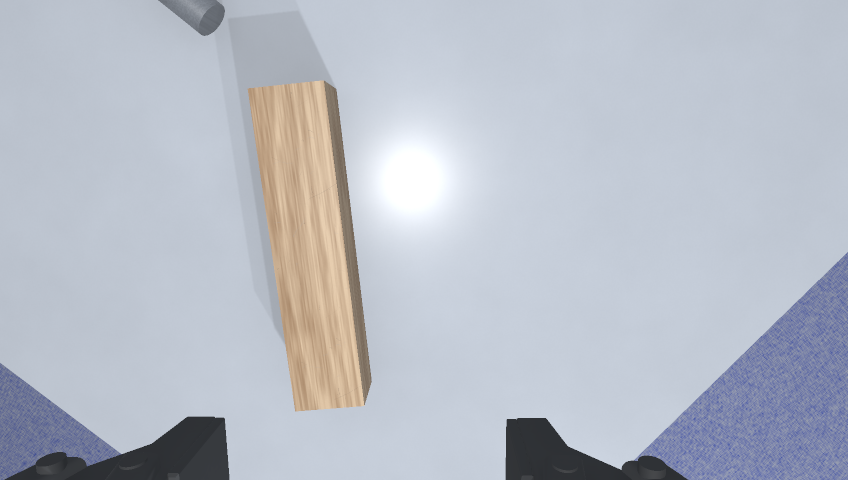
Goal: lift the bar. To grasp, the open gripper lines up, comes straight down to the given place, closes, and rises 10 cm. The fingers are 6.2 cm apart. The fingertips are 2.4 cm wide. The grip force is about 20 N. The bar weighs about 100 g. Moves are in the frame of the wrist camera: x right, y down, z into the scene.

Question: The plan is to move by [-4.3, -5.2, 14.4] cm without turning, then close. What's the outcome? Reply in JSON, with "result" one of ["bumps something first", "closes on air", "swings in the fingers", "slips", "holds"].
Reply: {"result": "holds"}

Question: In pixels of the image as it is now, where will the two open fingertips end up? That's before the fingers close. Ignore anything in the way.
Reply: [254, 237] and [375, 236]

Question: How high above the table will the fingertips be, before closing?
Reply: 1.6 cm
